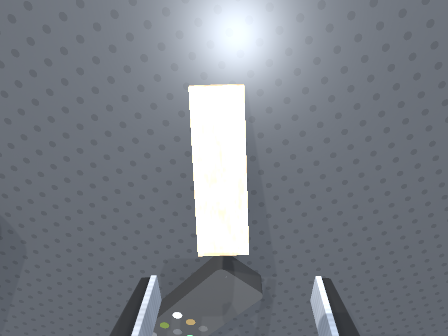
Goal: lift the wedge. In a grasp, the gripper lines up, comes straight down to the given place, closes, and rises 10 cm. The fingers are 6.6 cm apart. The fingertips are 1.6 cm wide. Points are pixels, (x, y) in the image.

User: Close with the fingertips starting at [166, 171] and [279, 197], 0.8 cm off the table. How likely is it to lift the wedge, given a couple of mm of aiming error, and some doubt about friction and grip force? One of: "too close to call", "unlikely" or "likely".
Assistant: likely
